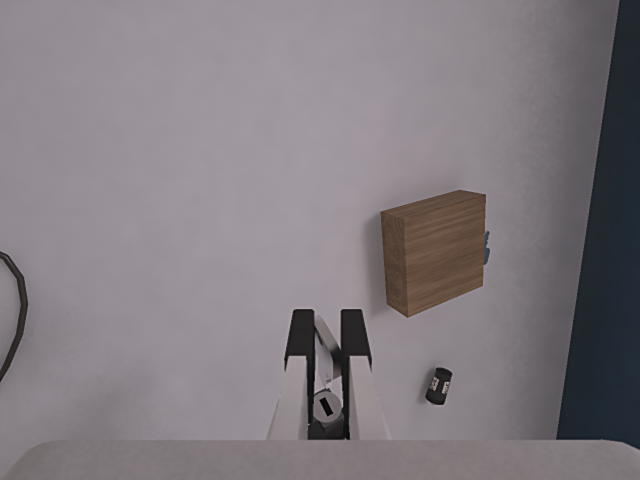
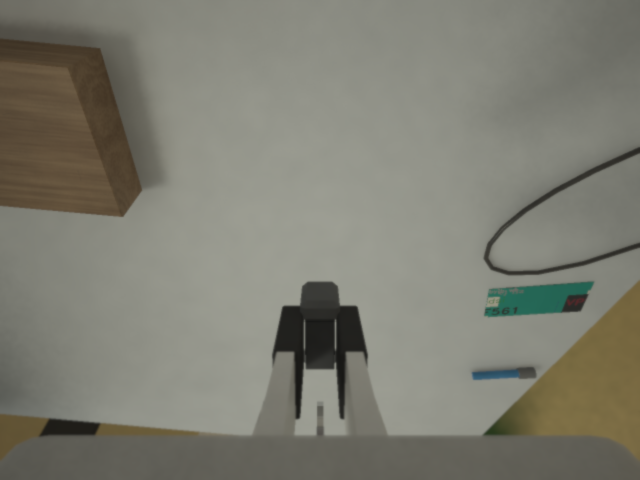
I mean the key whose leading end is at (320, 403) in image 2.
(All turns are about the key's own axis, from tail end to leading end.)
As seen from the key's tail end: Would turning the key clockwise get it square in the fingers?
yes
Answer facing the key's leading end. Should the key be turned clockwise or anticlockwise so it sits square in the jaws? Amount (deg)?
27° anticlockwise
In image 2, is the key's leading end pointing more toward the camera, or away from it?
toward
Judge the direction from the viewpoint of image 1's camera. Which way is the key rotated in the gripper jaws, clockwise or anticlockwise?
anticlockwise
